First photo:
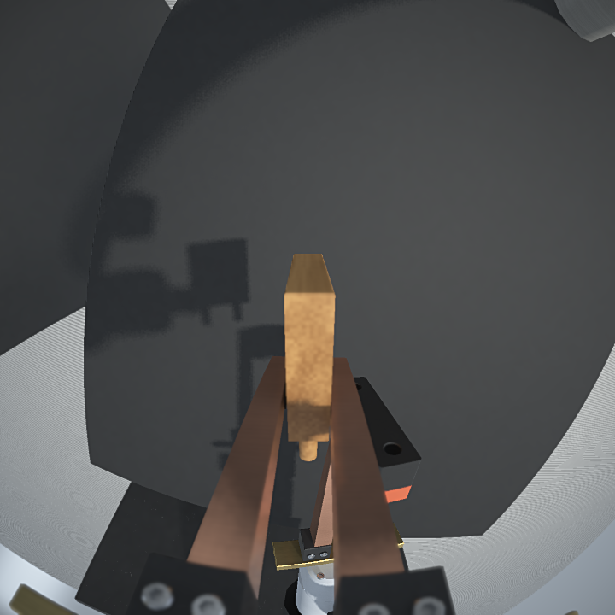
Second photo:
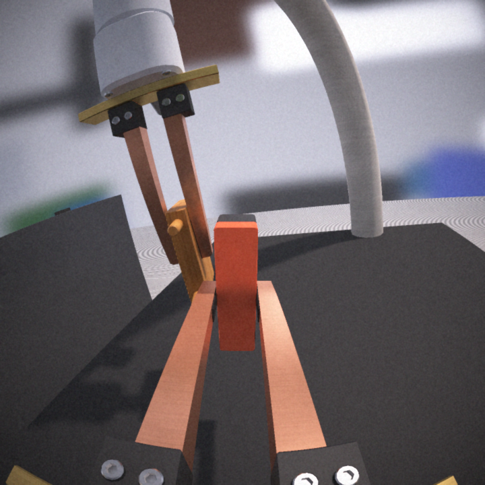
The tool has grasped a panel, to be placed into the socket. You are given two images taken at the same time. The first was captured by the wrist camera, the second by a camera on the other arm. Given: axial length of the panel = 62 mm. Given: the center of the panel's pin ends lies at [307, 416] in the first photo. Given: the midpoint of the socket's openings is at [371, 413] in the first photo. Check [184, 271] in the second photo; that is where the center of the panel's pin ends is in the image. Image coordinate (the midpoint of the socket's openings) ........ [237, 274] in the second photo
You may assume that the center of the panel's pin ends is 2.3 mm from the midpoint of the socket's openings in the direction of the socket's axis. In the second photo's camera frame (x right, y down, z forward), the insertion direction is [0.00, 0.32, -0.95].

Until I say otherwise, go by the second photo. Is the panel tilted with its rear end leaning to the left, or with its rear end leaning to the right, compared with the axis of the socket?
Left
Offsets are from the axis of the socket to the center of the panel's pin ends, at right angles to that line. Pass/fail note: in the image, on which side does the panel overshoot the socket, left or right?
Left
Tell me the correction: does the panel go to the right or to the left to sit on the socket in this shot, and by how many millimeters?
To the right, 28.2 millimeters
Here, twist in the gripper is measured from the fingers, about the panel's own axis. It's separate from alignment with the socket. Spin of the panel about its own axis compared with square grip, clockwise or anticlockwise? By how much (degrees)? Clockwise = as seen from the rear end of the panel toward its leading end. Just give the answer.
Anticlockwise, 2°
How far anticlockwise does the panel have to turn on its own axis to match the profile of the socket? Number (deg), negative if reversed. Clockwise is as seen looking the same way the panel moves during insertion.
11
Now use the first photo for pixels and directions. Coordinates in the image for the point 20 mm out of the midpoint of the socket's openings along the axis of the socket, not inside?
[378, 375]
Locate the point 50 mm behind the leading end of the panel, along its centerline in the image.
[308, 301]
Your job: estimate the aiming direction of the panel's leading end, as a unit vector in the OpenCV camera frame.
[0.00, 0.95, 0.32]
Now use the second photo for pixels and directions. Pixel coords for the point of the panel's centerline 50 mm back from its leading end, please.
[195, 242]
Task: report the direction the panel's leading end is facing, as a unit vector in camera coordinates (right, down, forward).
[0.06, 0.32, -0.95]
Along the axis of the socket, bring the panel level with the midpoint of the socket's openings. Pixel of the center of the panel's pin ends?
[183, 273]
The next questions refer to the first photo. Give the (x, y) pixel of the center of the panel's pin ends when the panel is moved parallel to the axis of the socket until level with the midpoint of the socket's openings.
[307, 420]
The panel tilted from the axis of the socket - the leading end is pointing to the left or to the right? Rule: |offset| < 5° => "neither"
neither
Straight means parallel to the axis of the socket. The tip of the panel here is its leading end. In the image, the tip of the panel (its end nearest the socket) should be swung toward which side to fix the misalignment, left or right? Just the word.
left
